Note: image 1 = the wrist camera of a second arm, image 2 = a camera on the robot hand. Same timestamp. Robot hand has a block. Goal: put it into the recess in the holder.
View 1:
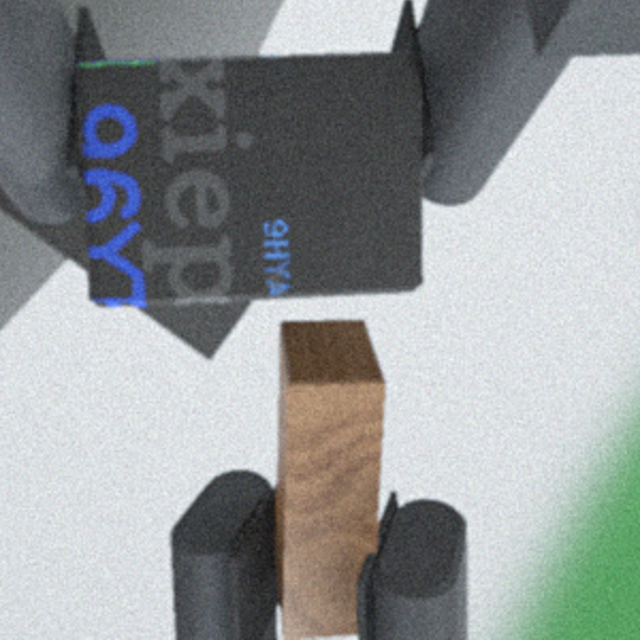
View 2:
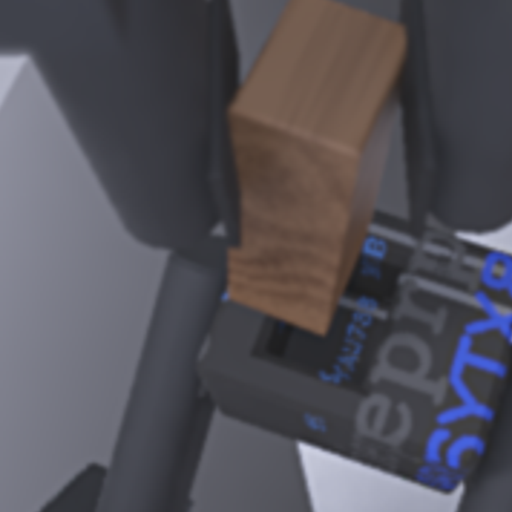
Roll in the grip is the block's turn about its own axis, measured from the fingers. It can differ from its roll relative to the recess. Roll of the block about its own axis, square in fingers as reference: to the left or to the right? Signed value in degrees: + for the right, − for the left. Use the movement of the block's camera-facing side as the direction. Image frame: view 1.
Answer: 23

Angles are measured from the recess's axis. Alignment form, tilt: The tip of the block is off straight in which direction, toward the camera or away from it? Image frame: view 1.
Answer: The tip is off straight by 9° toward the camera.

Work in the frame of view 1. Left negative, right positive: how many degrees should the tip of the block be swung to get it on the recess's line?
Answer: -3°

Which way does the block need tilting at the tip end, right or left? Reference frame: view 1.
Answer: Left

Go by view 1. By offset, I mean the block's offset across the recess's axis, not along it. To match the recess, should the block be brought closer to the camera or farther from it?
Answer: Closer

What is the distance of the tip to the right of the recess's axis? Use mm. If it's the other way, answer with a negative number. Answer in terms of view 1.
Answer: 5.1

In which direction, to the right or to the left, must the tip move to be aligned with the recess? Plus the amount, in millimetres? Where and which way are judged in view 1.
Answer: left, 5.1 mm

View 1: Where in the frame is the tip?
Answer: (329,347)

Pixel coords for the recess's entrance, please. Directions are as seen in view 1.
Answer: (292,266)

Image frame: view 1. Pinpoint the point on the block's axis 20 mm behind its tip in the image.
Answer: (325,461)

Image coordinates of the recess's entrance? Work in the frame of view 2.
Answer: (334,306)

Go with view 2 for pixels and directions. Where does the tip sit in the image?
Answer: (300,263)

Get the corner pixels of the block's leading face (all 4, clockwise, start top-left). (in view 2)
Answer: (280,199), (365,231), (322,332), (232,297)

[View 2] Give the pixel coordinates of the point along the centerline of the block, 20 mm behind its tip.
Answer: (310,190)

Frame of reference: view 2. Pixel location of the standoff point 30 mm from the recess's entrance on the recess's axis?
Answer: (333,237)

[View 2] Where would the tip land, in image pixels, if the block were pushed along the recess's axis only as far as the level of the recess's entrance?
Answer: (303,291)

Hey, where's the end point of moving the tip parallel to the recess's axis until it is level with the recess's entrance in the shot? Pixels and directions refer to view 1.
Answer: (327,263)

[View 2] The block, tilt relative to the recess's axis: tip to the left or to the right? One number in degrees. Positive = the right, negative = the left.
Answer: -6

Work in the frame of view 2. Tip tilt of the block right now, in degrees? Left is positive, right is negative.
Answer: +6°
